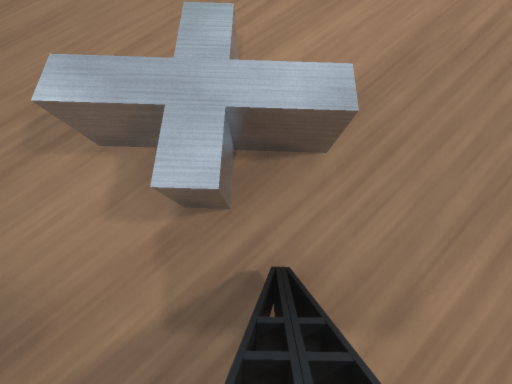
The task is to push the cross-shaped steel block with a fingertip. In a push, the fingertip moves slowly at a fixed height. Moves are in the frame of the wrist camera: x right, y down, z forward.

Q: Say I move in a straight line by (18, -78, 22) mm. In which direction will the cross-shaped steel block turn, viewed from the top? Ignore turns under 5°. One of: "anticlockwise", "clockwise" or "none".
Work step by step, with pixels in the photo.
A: The push goes from (279, 285) to (310, 106).
In the photo, it goes mostly up.
The center of mass is at (208, 110). Projected to the push's height, it's at (212, 122).
The push's line passes right of the center of mass.
Pushing up, right of the center of mass, turns it counterclockwise.
Answer: anticlockwise

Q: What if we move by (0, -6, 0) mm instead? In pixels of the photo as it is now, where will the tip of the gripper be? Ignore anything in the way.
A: (279, 269)

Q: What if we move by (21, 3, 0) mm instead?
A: (333, 293)
